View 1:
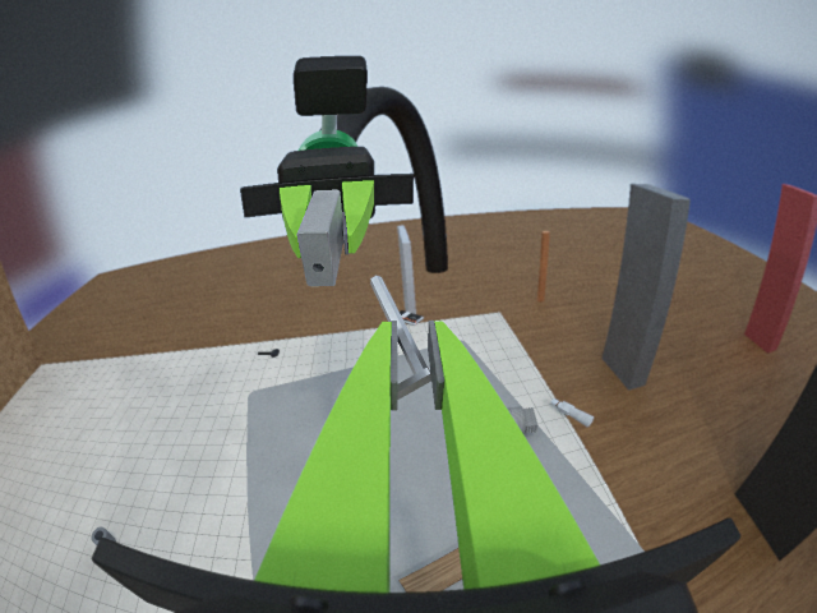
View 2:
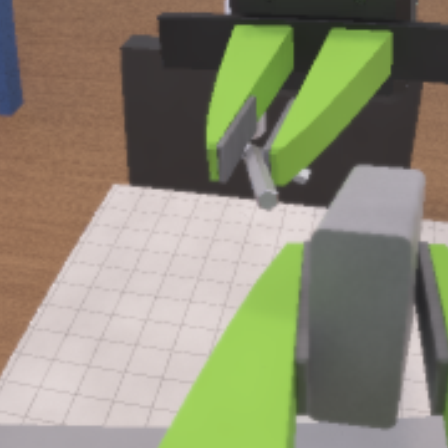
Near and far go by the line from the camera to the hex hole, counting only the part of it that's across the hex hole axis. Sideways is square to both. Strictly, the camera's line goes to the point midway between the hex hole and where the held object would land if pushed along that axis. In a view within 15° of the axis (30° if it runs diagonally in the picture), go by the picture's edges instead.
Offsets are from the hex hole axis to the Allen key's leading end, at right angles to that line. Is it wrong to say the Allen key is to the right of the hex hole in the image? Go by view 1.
No
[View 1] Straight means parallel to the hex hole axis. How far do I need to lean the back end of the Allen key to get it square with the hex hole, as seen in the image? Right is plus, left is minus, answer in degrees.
-20°
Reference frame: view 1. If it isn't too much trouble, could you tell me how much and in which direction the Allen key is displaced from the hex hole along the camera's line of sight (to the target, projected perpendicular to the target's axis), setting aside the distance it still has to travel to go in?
12 mm toward the camera
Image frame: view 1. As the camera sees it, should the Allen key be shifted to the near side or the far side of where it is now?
the far side
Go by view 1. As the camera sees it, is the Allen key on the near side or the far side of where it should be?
the near side
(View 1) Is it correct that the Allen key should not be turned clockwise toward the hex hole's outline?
No
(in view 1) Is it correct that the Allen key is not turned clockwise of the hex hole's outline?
Yes
